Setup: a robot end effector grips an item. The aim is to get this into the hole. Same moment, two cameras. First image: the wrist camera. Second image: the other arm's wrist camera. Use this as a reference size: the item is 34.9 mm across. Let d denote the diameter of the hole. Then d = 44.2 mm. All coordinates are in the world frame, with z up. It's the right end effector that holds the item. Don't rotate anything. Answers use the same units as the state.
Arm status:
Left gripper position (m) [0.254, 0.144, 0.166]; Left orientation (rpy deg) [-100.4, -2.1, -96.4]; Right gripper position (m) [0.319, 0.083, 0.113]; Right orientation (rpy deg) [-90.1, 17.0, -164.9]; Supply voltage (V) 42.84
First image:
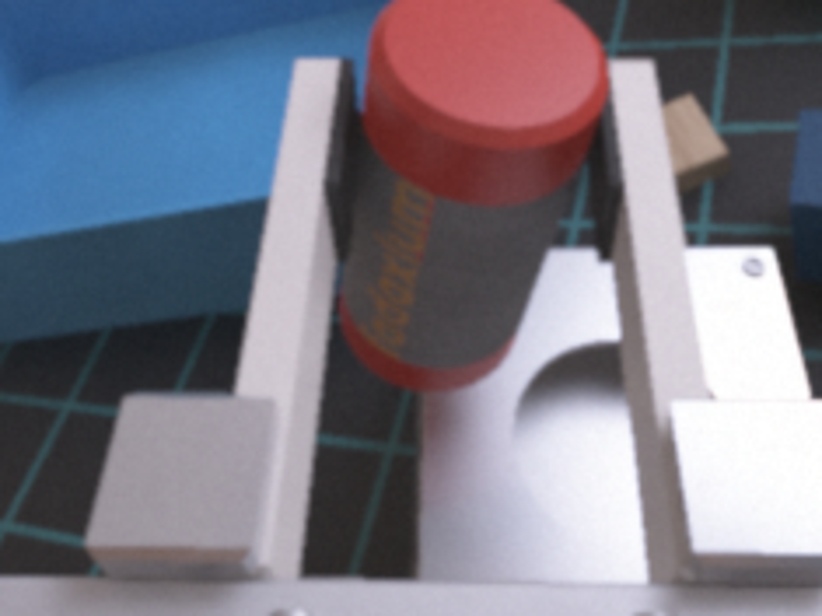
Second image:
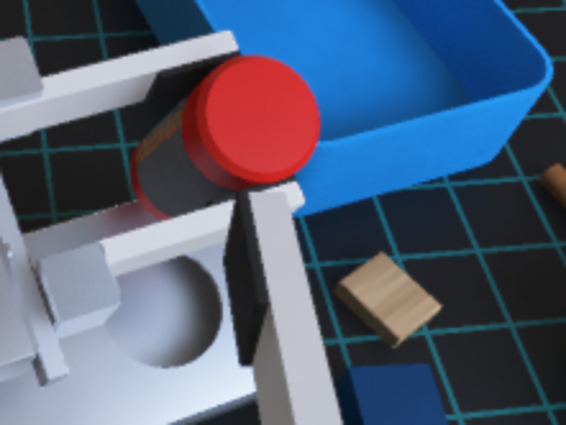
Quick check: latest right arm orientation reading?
[-90.1, 17.0, -164.9]
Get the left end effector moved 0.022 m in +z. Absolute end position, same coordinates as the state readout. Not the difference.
[0.254, 0.144, 0.188]
